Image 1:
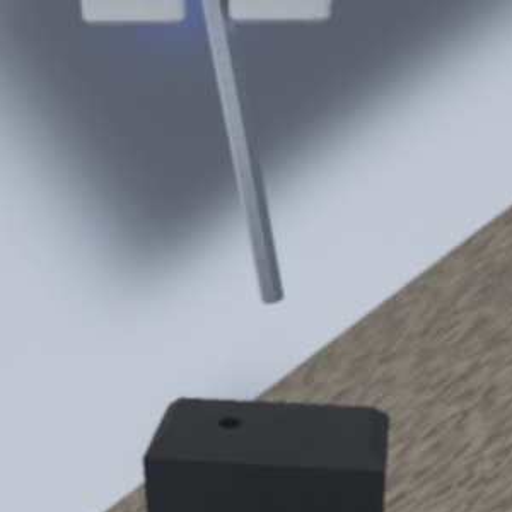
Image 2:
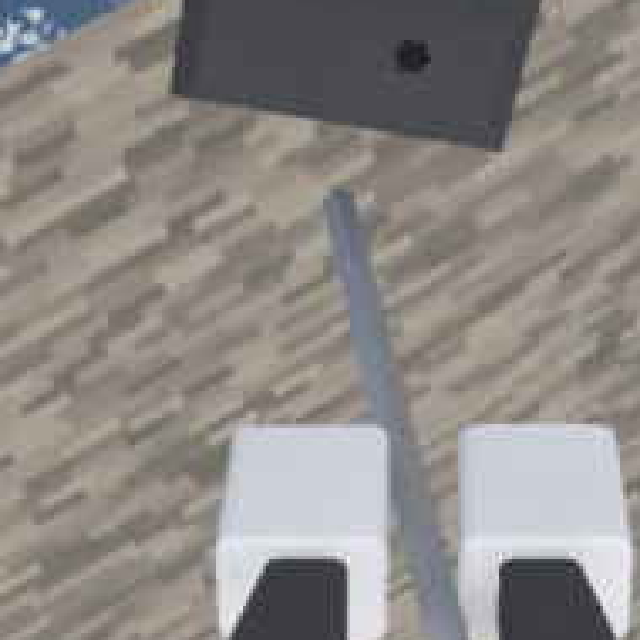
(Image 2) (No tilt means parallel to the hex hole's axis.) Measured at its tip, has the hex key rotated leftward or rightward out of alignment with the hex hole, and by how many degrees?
Leftward, 10°
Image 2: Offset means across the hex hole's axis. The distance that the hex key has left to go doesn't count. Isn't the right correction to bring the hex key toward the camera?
Yes
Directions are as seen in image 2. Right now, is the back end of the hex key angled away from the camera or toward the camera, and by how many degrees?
Away from the camera, 2 degrees
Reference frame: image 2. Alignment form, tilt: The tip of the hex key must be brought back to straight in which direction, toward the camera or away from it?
The tip must be brought back 2° away from the camera.
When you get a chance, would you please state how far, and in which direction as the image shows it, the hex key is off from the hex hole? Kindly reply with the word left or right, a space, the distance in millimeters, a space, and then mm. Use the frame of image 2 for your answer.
left 5.7 mm
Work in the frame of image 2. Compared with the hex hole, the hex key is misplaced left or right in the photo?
Left
